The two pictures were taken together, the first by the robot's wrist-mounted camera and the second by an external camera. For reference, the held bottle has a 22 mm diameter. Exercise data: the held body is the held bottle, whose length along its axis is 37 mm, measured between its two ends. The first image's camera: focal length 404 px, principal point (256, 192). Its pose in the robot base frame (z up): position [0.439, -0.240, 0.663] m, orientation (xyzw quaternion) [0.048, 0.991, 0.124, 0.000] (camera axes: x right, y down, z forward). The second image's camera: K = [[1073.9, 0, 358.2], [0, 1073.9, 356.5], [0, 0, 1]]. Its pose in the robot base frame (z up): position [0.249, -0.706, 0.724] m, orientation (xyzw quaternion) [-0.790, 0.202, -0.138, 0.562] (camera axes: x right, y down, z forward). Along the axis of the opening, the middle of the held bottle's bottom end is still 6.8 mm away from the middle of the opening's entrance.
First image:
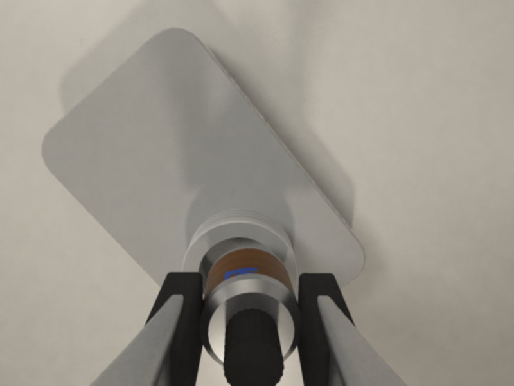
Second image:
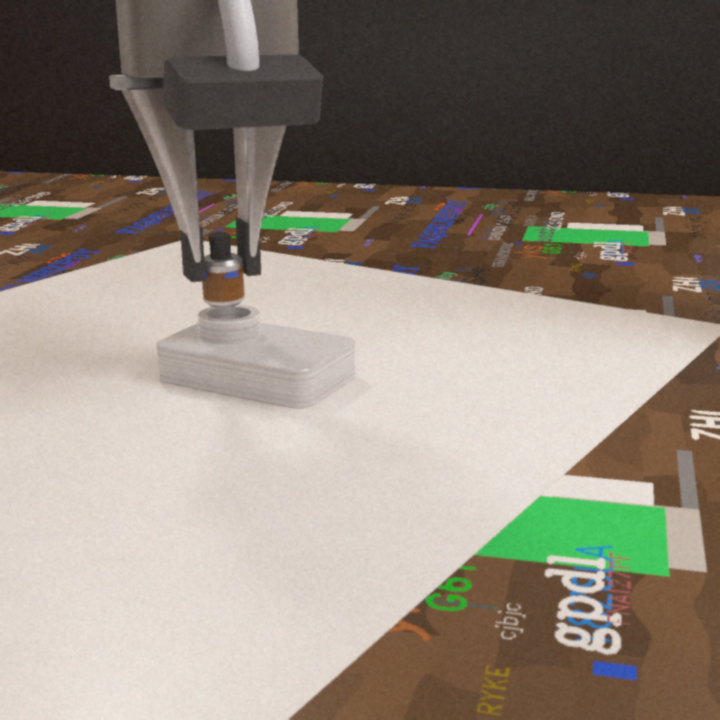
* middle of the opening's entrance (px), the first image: (239, 276)
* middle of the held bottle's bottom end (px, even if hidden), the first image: (248, 282)
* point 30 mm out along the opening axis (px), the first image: (235, 338)
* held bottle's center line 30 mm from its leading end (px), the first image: (252, 346)
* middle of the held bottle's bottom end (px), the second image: (224, 302)
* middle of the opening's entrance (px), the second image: (228, 312)
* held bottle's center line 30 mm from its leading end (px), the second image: (220, 247)
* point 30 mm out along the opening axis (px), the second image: (226, 258)
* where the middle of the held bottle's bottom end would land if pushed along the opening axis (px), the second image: (225, 314)
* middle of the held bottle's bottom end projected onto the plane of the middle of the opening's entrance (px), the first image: (248, 271)
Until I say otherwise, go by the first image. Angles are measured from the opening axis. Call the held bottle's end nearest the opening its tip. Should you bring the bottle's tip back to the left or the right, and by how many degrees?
The right, 2.0°
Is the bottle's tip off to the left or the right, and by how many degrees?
The left, 2.0°
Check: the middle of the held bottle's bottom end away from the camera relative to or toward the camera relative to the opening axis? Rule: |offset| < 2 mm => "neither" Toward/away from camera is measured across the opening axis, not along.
neither
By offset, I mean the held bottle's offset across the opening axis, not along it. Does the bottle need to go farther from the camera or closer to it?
Farther from the camera, by 1.6 mm.
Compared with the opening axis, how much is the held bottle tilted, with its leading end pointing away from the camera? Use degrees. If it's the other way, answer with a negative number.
2.7
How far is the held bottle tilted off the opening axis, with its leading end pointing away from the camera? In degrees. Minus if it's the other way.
2.7
